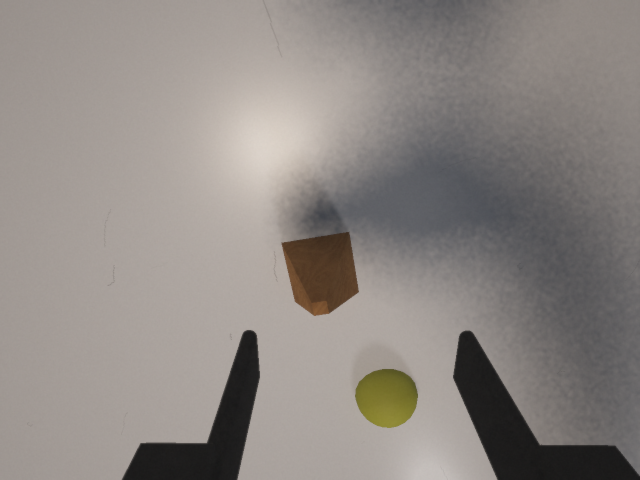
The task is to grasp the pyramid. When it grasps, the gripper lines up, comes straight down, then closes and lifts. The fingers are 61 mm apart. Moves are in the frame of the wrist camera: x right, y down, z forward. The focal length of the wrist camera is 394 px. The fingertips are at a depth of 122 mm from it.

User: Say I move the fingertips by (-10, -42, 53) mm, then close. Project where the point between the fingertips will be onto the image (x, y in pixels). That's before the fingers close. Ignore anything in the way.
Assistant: (323, 226)

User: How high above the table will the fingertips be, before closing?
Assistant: 23 mm

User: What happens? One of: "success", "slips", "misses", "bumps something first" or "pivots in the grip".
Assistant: misses
